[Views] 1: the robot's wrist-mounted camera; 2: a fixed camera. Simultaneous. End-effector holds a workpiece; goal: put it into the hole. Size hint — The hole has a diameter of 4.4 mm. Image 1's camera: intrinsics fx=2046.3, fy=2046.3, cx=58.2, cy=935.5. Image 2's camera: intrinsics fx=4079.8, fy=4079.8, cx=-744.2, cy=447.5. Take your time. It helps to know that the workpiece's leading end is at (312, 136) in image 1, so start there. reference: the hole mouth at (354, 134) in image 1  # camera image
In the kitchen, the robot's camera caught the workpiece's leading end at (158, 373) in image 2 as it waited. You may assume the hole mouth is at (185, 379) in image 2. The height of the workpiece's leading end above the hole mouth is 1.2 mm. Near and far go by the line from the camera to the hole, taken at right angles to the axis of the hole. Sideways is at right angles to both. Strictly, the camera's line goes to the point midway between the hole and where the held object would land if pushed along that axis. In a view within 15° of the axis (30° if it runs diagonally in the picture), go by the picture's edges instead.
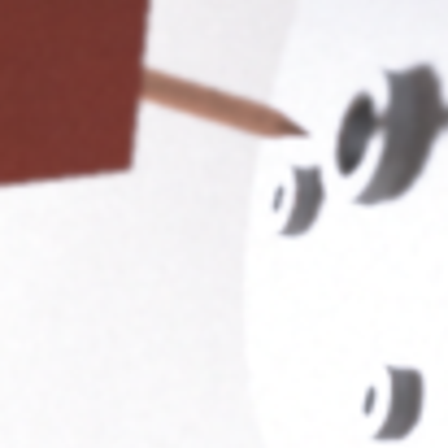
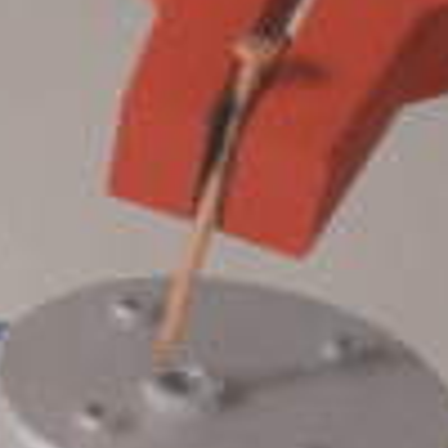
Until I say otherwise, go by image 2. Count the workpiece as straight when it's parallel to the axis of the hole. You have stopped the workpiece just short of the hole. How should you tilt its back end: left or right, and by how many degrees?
Left, 7°
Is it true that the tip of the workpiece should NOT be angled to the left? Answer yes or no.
yes
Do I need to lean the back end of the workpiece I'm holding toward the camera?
Yes.
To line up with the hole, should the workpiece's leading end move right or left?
Right
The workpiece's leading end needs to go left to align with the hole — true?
No
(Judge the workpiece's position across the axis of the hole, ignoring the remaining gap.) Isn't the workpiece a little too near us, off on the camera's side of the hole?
Yes
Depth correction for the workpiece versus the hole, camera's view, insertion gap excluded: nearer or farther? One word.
farther
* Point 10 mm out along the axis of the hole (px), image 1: (196, 97)
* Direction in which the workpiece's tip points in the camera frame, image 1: [0.87, 0.06, 0.49]
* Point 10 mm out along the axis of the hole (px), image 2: (199, 291)
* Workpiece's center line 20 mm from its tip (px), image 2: (214, 189)
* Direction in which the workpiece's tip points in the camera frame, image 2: [-0.17, 0.87, 0.46]
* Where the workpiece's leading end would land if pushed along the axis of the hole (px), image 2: (156, 384)
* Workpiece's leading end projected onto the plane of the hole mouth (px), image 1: (330, 140)
